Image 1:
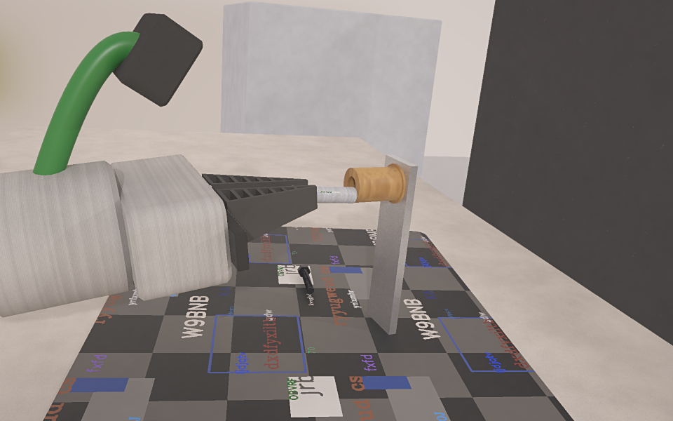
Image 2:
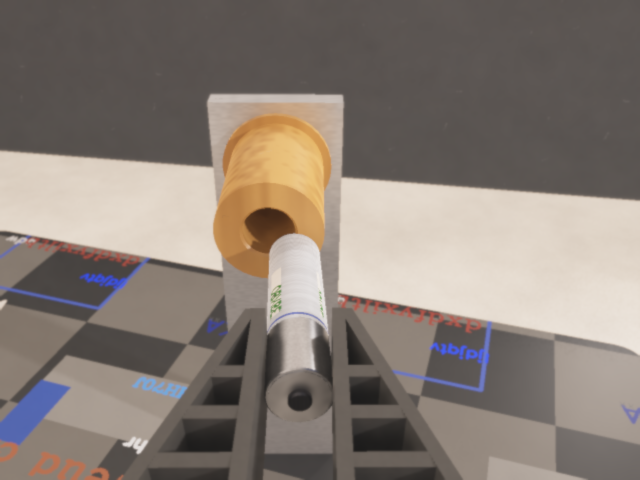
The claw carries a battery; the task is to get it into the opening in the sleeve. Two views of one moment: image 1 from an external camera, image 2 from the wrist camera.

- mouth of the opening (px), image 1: (351, 185)
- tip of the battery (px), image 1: (353, 195)
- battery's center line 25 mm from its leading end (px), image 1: (319, 194)
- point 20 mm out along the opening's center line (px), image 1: (323, 186)
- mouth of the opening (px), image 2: (268, 232)
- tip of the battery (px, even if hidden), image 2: (294, 255)
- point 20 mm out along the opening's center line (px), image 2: (261, 290)
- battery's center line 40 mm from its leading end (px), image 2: (299, 379)
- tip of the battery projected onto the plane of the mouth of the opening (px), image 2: (294, 253)
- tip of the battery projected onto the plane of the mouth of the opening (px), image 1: (354, 195)
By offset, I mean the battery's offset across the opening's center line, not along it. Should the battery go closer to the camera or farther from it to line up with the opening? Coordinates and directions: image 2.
Closer
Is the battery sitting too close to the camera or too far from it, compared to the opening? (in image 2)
Too far
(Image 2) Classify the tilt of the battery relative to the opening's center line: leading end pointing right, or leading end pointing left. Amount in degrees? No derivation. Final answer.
left, 2 degrees
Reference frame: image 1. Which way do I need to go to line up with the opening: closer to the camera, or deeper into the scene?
Deeper into the scene.
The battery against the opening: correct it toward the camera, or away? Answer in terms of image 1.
away
